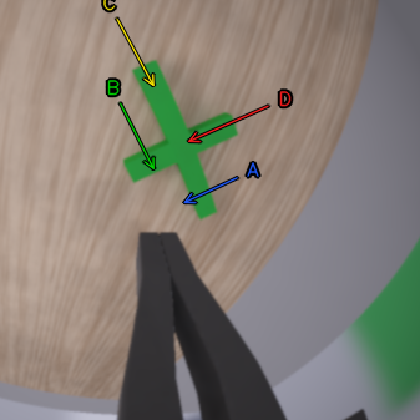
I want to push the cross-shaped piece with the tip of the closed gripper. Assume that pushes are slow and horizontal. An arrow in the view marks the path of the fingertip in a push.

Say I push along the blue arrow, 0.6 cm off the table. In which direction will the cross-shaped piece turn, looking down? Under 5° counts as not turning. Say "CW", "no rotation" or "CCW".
CW
